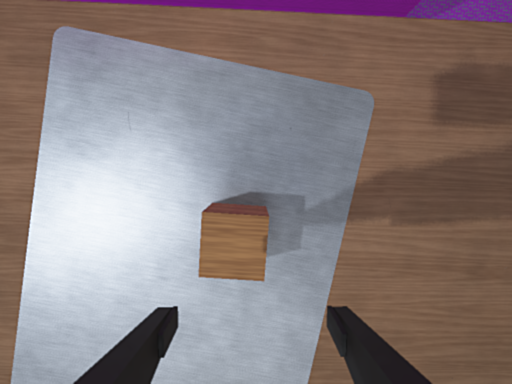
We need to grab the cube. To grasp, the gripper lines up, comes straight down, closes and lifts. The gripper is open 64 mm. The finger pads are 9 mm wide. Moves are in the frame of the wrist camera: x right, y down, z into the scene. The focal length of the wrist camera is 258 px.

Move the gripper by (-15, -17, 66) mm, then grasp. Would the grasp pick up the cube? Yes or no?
Yes

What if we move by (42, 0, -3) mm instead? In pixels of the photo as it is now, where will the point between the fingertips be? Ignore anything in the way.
(352, 318)
